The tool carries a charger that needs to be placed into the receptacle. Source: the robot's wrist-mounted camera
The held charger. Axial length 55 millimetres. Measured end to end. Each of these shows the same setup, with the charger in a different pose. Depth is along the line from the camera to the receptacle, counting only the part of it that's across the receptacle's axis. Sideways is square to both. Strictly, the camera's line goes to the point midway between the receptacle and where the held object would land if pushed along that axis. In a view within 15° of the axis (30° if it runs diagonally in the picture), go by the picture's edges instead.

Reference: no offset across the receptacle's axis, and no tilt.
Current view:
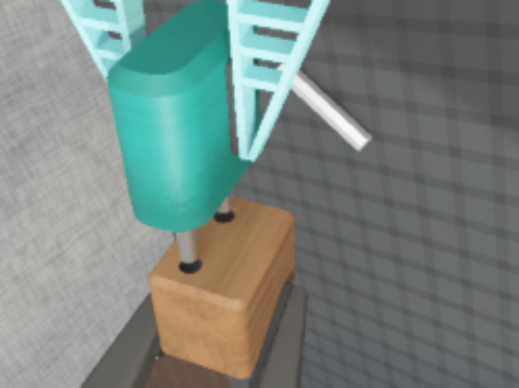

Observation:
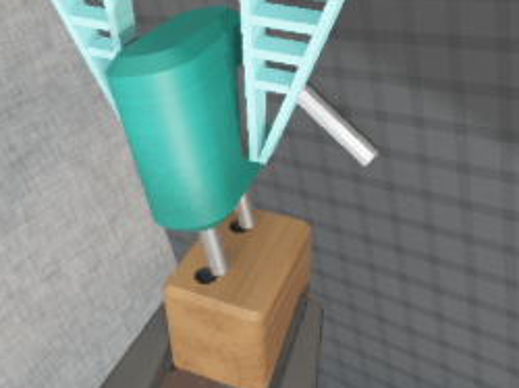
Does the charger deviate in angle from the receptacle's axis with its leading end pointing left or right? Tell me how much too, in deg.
right, 10.2 degrees

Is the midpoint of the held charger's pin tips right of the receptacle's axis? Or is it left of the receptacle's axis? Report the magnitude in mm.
right, 2.9 mm

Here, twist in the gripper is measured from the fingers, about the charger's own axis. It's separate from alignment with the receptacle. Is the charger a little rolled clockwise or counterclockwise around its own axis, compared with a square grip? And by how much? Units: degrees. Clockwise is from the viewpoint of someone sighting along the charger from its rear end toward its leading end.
counterclockwise, 4.8 degrees

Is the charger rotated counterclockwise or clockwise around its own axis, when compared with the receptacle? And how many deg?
counterclockwise, 5.3 degrees
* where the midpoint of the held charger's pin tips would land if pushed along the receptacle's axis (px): (235, 255)
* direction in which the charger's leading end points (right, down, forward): [0.19, 0.89, 0.41]
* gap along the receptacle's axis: 2.9 mm

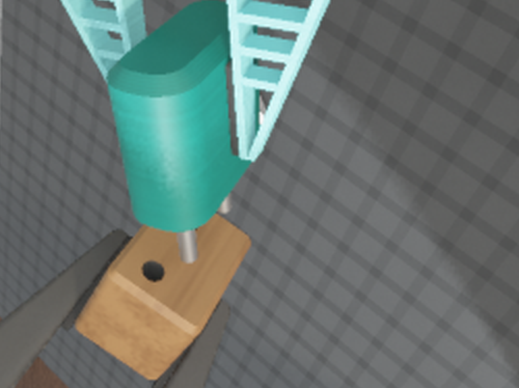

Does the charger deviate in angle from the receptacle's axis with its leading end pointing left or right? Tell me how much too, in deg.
right, 30.3 degrees

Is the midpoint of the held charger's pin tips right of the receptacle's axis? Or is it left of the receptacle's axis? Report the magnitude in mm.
right, 5.2 mm

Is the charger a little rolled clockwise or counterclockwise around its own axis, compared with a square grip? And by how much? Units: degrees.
0.0 degrees

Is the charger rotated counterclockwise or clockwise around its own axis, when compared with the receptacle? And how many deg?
clockwise, 1.5 degrees
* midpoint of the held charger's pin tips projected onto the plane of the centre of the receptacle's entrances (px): (199, 242)
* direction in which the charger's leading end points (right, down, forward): [0.00, 0.81, 0.58]
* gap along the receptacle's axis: 4.9 mm

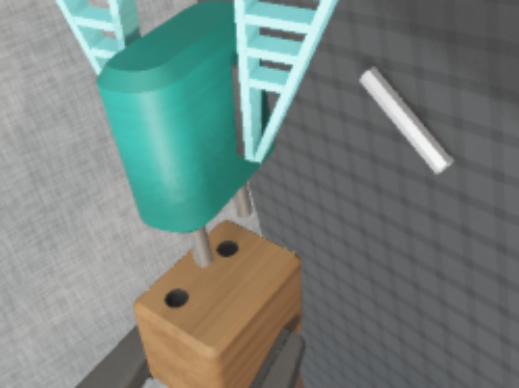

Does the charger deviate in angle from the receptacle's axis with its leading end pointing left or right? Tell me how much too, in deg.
right, 4.9 degrees

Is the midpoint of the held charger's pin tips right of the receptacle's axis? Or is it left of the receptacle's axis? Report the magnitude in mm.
right, 6.7 mm

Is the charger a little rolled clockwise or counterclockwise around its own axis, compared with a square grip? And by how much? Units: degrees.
clockwise, 5.9 degrees

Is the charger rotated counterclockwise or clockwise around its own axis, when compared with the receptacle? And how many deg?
counterclockwise, 7.9 degrees
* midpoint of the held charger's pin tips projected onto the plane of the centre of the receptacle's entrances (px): (227, 248)
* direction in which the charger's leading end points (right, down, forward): [0.12, 0.83, 0.54]
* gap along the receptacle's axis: 4.4 mm

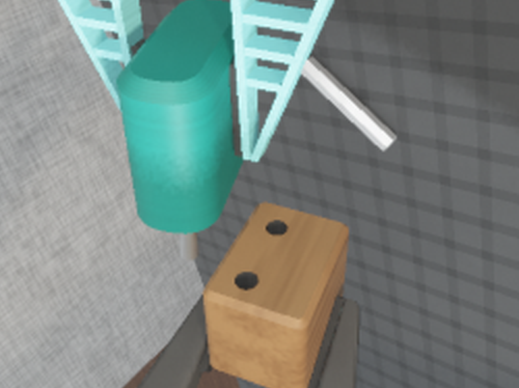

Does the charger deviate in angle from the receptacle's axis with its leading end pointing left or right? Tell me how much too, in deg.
left, 1.2 degrees

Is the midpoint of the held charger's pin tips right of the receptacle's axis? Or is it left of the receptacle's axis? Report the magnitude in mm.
left, 14.8 mm

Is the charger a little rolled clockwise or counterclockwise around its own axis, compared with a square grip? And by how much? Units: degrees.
counterclockwise, 9.3 degrees

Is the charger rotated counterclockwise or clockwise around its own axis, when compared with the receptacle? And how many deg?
counterclockwise, 9.3 degrees
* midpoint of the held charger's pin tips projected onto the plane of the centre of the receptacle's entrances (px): (201, 230)
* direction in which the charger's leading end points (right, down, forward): [-0.04, 0.78, 0.62]
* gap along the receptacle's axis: 0.9 mm

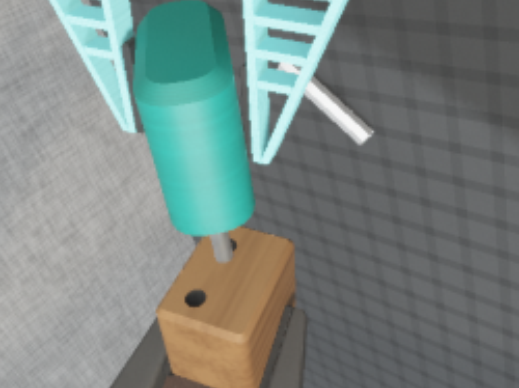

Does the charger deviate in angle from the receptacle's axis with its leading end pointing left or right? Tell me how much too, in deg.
right, 3.2 degrees

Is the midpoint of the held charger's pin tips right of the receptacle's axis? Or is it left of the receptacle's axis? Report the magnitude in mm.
right, 4.2 mm

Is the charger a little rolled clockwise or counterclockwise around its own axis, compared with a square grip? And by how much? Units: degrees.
counterclockwise, 30.5 degrees

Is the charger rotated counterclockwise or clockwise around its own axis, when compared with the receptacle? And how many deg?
counterclockwise, 30.5 degrees
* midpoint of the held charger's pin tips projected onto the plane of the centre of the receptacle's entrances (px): (227, 269)
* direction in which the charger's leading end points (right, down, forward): [0.09, 0.79, 0.61]
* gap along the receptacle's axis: 15.9 mm

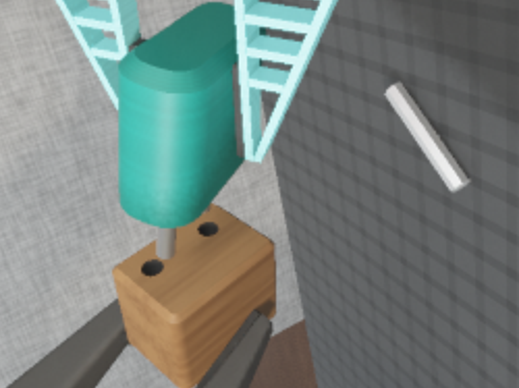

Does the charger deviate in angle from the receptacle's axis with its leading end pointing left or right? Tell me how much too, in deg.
left, 8.6 degrees

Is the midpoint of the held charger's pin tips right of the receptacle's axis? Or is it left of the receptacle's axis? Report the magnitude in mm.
right, 1.5 mm

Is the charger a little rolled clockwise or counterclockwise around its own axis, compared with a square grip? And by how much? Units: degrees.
counterclockwise, 0.3 degrees

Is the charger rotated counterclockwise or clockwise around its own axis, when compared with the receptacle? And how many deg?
counterclockwise, 20.8 degrees
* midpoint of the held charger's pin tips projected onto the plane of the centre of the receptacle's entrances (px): (187, 250)
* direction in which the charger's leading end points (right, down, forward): [-0.15, 0.81, 0.57]
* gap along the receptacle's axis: 7.2 mm

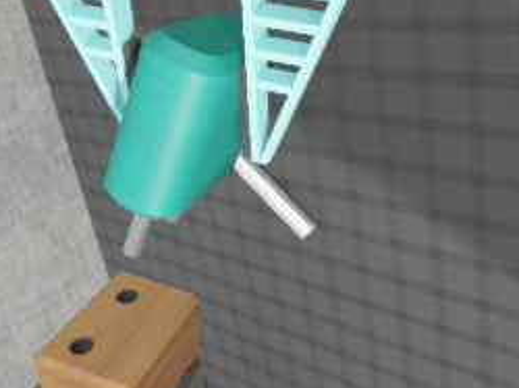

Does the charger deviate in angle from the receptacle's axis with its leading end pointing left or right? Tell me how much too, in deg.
left, 17.2 degrees

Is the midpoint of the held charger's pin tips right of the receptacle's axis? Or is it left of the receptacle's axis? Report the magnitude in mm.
right, 13.3 mm

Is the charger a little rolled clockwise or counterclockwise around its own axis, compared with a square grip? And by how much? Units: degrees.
counterclockwise, 1.1 degrees

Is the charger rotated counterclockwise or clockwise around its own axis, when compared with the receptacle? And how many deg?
0.0 degrees
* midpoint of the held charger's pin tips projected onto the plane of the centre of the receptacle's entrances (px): (157, 299)
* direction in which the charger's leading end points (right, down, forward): [-0.35, 0.84, 0.42]
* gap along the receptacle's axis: 20.9 mm
